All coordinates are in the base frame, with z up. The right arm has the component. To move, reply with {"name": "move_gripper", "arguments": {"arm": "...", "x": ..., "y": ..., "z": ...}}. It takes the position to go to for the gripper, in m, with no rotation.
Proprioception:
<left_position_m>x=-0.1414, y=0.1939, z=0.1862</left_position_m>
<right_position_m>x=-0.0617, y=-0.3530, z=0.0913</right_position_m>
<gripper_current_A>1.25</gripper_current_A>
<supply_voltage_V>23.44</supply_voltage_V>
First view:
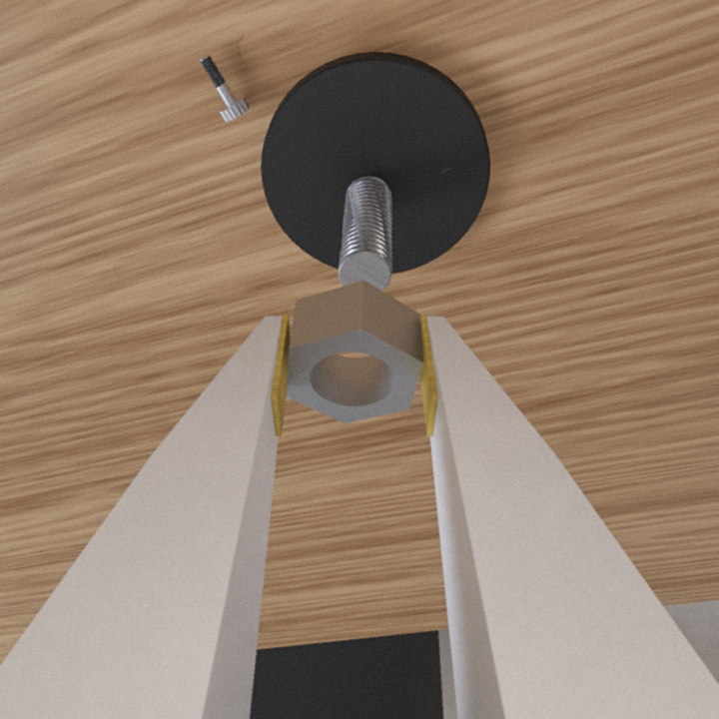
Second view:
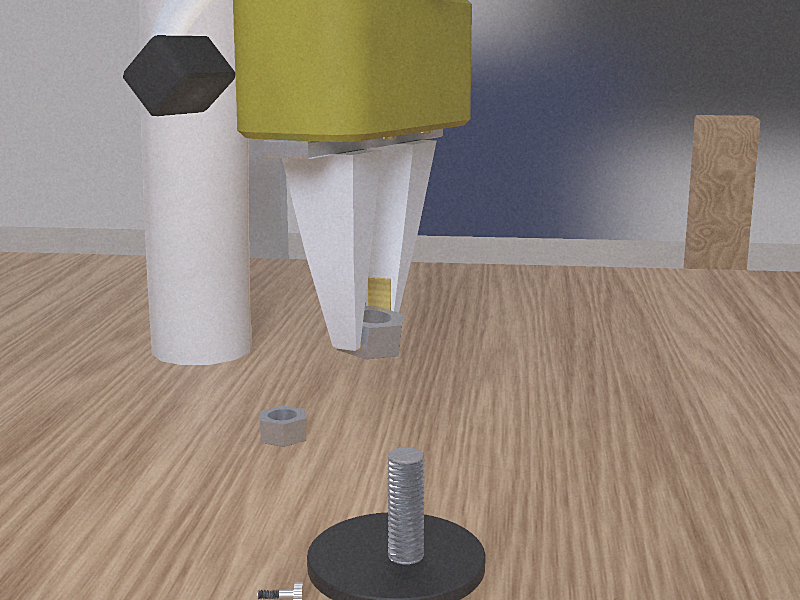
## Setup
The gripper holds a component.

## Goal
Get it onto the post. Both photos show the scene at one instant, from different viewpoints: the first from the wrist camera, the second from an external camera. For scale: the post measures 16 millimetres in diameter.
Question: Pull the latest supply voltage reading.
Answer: 23.44 V
